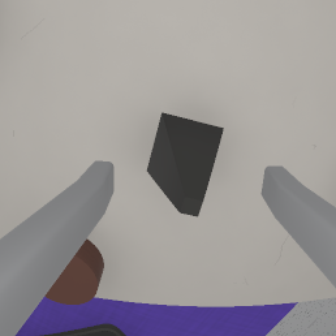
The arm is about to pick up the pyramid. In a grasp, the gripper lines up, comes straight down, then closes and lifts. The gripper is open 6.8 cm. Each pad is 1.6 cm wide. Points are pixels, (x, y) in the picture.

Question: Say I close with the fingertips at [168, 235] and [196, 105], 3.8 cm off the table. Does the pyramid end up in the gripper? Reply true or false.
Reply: true
